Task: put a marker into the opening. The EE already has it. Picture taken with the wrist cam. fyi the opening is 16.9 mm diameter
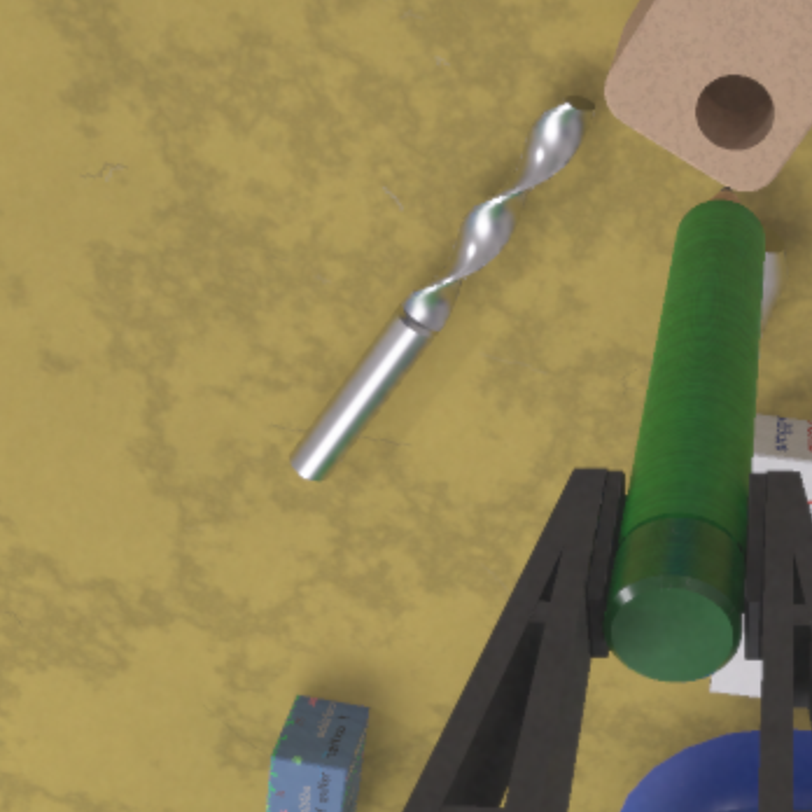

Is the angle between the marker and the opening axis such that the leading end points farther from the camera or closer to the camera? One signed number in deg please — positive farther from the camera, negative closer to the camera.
0

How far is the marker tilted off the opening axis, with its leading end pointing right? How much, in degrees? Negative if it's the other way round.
1

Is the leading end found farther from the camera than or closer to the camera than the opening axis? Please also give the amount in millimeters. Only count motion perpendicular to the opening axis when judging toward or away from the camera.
0 mm

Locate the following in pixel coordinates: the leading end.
x=727, y=189

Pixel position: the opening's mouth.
x=735, y=113

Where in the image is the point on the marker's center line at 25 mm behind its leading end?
x=720, y=247

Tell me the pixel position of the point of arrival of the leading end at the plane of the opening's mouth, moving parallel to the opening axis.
x=734, y=112
